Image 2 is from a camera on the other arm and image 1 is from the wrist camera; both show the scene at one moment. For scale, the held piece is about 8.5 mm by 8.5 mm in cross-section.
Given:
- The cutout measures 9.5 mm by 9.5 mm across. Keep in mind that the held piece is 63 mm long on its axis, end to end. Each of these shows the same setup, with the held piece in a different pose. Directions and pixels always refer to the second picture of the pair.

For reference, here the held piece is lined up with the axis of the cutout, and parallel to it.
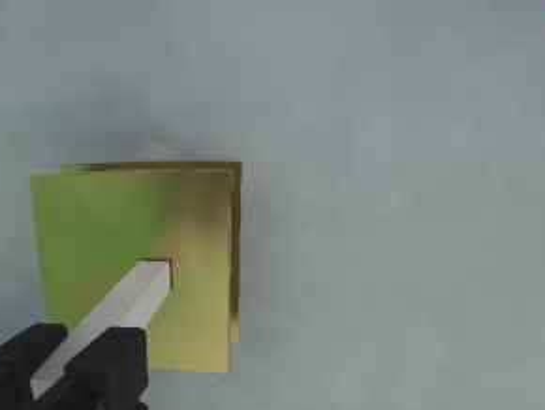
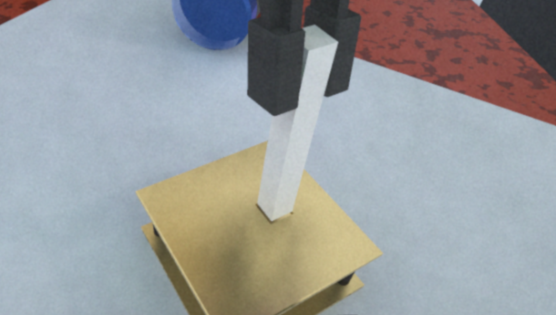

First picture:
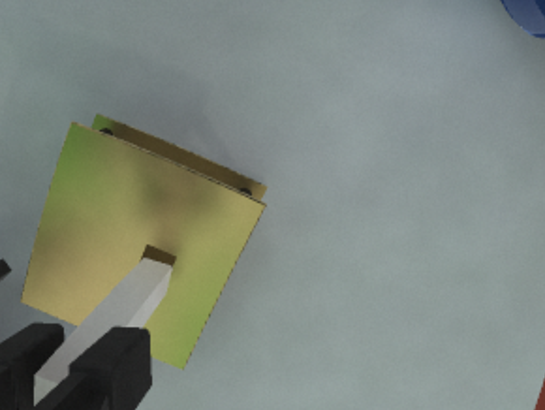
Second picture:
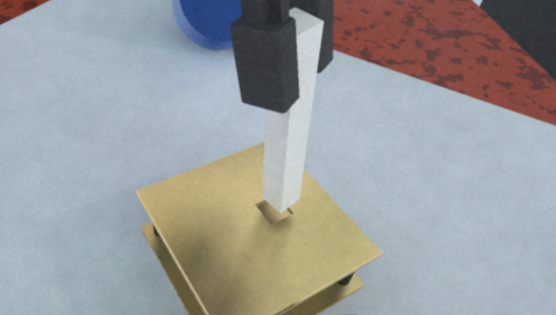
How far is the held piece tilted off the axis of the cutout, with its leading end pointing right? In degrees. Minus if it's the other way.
5
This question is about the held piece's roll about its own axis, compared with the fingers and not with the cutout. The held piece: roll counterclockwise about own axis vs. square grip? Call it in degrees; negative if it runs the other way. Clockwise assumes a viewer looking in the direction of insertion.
-15
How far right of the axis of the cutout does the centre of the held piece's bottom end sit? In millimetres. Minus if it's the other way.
1.4
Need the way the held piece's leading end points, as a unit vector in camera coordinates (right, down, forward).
[0.03, 0.66, 0.75]
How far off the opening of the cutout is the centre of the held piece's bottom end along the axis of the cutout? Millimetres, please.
5.5 mm

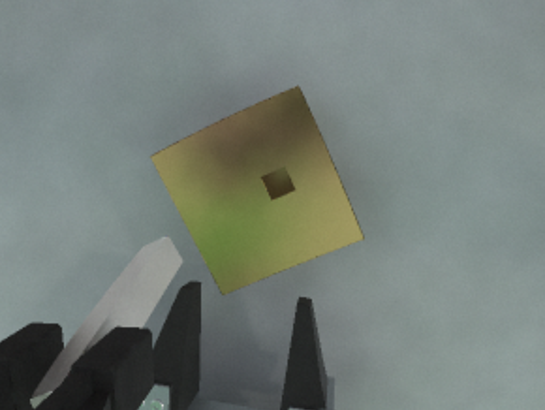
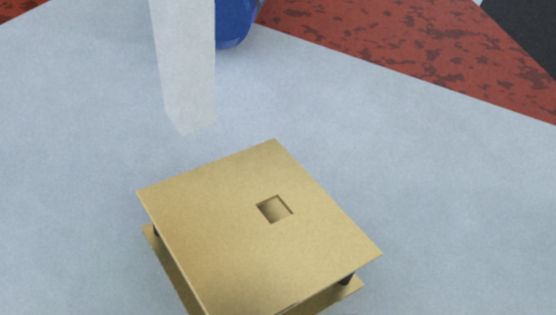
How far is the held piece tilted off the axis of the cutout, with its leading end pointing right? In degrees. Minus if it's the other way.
2
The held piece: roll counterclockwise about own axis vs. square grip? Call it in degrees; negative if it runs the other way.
26
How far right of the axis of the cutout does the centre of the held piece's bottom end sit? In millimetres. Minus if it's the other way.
-25.5
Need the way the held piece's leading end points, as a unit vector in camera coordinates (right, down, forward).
[-0.03, 0.57, 0.82]
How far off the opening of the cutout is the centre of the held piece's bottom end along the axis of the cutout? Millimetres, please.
50.6 mm
